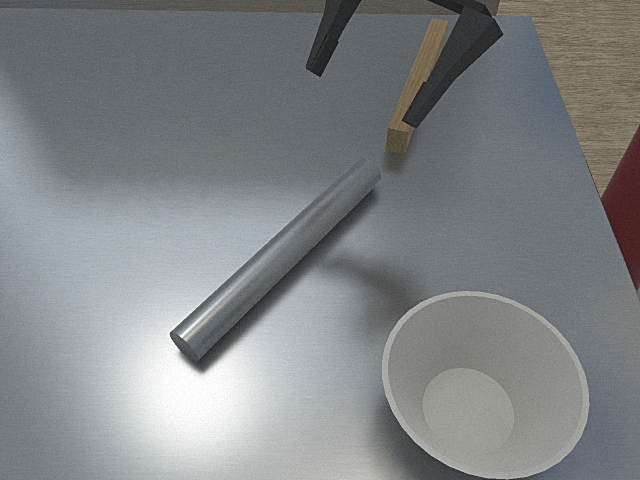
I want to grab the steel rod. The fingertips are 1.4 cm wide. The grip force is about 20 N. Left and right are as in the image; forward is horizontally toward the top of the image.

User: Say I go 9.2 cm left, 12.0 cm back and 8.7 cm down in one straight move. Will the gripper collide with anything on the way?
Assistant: No.
